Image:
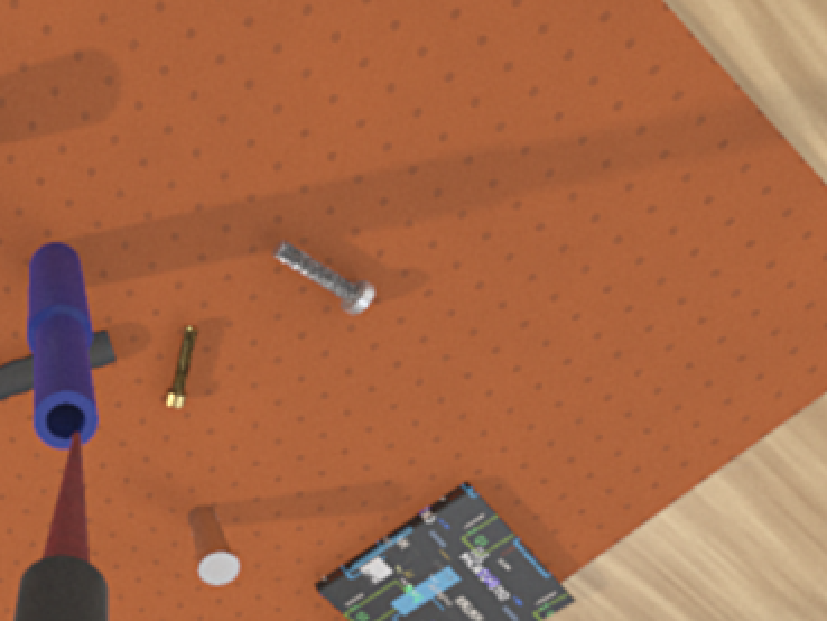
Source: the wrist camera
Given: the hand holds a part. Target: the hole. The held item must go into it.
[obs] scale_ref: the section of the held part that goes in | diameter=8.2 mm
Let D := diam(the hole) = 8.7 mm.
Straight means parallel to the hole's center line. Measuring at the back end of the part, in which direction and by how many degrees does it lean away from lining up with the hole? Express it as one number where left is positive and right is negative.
+5°

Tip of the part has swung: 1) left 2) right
2

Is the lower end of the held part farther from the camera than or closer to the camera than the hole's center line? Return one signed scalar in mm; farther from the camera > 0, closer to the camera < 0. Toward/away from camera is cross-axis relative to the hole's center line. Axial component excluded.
-2.8

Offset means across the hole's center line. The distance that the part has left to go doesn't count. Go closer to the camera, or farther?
Farther.

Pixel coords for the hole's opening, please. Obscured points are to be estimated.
[65, 421]

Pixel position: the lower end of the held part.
[76, 436]

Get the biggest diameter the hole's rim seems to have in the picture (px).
41 px

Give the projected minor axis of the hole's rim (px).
36 px

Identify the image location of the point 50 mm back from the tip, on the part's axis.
[62, 596]

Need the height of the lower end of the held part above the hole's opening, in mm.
13.0 mm

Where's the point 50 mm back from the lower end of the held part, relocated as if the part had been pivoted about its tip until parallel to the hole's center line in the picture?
[91, 597]

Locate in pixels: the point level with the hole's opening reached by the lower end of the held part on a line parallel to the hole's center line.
[74, 408]

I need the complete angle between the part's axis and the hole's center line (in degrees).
5°
